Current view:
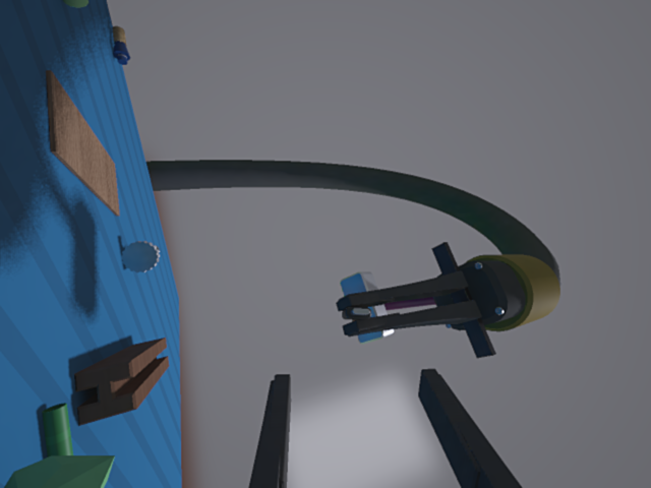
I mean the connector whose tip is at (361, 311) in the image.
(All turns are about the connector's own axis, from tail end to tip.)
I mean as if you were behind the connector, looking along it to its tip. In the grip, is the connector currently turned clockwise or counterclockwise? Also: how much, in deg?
counterclockwise, 15.7°
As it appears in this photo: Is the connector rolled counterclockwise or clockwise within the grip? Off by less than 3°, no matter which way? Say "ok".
clockwise
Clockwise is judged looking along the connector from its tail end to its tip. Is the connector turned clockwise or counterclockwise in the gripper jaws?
counterclockwise
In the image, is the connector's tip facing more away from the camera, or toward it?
toward
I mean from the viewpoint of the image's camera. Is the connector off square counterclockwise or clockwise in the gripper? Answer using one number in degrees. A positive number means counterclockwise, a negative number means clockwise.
-15.7
